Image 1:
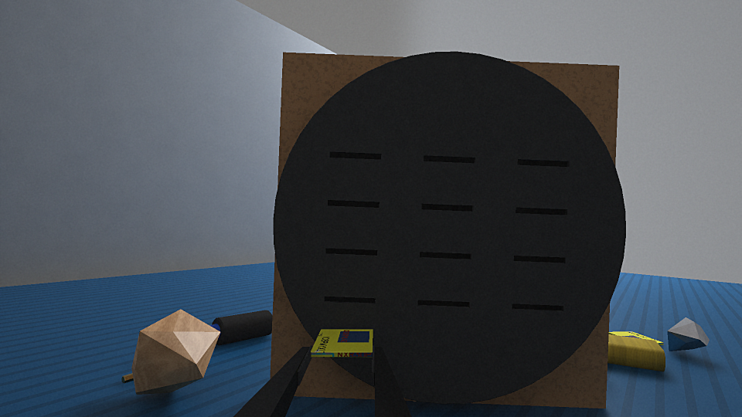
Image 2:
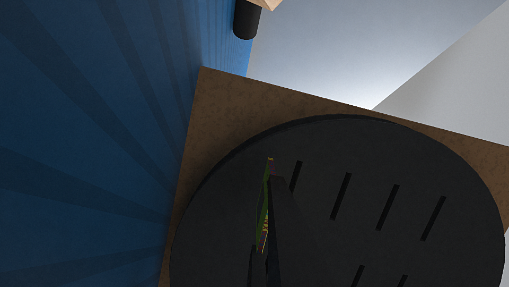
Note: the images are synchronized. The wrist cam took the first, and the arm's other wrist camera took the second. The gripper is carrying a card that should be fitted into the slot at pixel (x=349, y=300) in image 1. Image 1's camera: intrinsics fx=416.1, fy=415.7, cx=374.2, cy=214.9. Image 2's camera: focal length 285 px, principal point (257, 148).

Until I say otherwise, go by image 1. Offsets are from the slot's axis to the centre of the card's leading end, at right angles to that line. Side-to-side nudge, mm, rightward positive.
1 mm
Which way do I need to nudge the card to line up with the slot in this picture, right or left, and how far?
Right, 1 mm
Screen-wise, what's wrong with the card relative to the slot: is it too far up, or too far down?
It's too far down on the screen.
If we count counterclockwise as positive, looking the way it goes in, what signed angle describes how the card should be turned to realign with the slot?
-2.3°
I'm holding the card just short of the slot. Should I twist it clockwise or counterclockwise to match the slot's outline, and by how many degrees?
Clockwise, 2.3 degrees.
